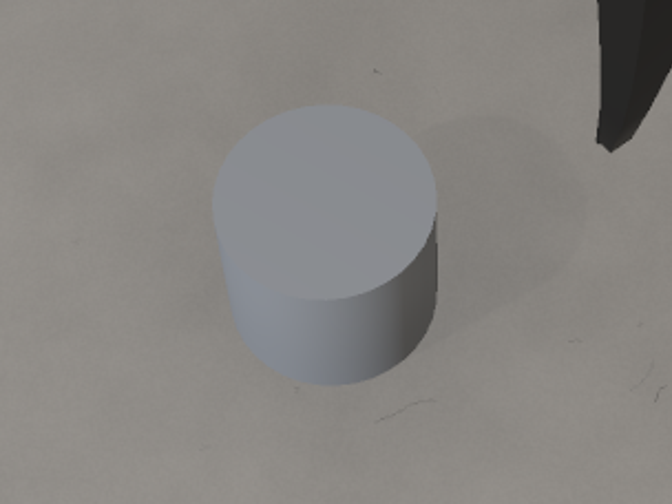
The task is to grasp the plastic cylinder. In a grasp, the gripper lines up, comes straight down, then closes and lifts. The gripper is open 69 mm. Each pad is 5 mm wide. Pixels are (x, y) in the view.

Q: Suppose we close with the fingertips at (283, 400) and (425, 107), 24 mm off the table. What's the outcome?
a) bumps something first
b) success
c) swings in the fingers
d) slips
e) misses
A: b
